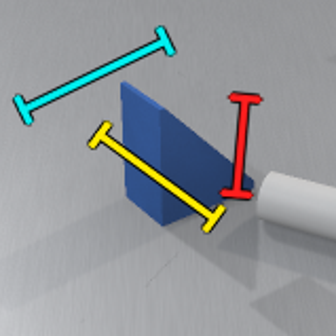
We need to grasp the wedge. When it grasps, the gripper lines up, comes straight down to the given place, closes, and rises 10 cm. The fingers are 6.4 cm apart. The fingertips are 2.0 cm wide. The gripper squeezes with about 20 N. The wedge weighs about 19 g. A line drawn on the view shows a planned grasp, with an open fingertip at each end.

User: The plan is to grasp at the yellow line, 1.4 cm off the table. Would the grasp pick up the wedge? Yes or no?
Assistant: Yes
